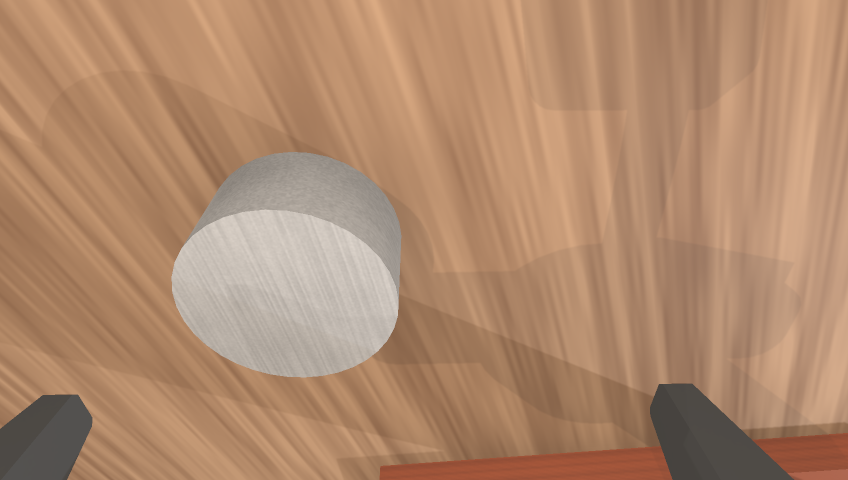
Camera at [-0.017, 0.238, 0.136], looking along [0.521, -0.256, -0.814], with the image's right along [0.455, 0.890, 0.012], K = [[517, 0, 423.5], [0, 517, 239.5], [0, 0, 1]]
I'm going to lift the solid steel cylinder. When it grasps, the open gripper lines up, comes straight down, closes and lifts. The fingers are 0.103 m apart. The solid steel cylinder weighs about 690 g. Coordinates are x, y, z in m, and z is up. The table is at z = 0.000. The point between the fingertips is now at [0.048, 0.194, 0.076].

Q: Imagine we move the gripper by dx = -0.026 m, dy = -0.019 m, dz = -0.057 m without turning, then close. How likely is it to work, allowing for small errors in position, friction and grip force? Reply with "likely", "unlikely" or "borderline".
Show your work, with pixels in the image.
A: Open fingertips: [65, 183] and [471, 177]
Their height above the table: 0.020 m
Way in: clear.
The fingers overlap it by 0.011 m from their tips.
They meet a corner or a slope.
That's too steep for friction to hold.
Answer: unlikely

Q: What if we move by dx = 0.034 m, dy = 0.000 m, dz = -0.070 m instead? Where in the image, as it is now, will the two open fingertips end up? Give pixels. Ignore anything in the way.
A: [280, 281] and [596, 276]

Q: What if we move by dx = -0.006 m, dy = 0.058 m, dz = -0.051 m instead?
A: [368, 125] and [821, 117]

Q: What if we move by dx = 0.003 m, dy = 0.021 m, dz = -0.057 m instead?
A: [266, 205] and [657, 199]

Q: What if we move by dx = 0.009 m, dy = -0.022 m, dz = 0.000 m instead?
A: [41, 464] and [553, 455]

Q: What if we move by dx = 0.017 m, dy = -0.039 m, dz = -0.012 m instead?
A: [52, 451] and [486, 444]

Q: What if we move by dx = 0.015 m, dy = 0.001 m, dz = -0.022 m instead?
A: [191, 361] and [638, 353]

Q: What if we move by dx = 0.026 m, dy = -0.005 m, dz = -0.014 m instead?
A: [189, 426] and [634, 418]
